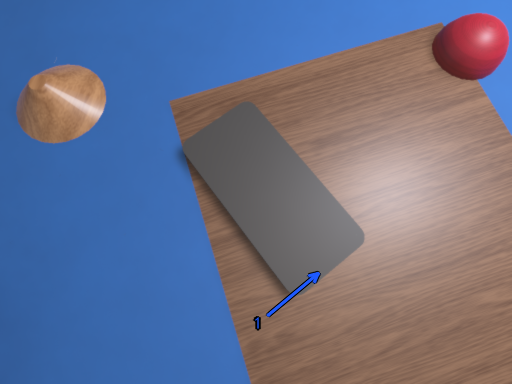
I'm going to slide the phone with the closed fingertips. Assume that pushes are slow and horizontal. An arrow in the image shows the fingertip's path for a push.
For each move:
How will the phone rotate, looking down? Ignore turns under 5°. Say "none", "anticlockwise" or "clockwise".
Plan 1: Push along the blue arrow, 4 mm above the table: anticlockwise
